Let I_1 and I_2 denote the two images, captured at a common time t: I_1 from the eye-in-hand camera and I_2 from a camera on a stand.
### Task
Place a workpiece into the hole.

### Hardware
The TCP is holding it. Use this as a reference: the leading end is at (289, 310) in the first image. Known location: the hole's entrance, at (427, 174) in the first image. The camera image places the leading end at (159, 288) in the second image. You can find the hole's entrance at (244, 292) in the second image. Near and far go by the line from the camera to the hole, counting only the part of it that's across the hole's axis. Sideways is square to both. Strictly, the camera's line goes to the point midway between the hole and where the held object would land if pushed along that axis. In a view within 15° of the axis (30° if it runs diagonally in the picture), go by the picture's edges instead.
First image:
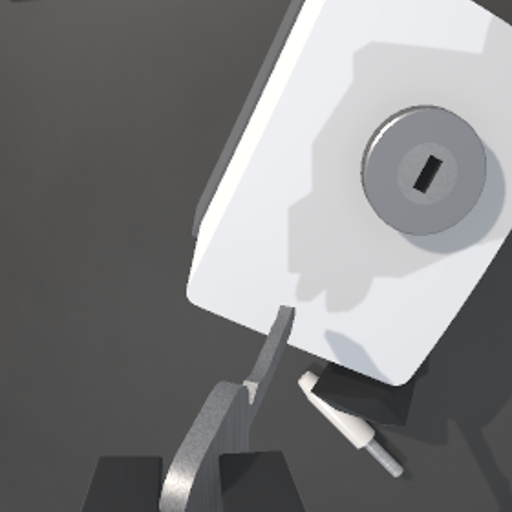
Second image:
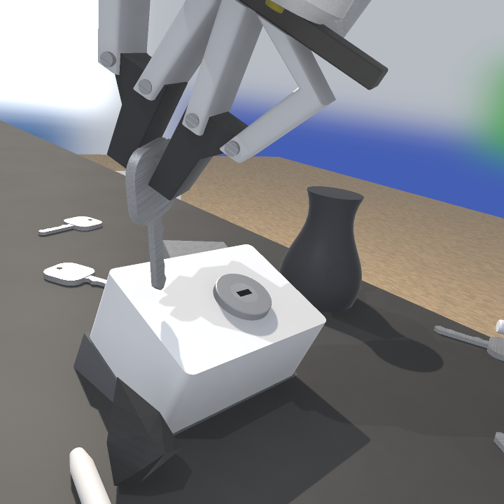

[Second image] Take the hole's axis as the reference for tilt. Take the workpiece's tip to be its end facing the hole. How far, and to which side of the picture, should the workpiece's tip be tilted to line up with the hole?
18° to the left
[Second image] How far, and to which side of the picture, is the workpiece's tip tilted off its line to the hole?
18° to the right
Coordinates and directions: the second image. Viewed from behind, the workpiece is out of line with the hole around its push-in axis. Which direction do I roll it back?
Clockwise
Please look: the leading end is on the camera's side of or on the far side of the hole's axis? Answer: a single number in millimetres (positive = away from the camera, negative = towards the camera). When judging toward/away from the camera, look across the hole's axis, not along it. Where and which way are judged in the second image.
-23.2
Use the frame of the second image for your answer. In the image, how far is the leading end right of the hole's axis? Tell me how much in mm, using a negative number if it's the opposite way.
-33.6
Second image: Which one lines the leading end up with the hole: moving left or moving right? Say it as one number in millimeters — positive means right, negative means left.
33.6
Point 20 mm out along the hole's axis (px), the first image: (460, 208)
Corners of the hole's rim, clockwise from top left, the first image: (430, 154), (443, 161), (424, 193), (412, 187)
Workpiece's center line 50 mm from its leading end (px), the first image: (202, 495)
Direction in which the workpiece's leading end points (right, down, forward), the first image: [0.42, -0.45, 0.79]
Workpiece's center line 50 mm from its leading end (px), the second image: (153, 173)
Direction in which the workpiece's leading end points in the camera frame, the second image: [-0.05, 0.84, 0.54]
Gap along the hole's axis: 2.0 mm
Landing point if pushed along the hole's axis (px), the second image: (158, 291)
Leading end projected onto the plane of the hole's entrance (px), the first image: (288, 305)
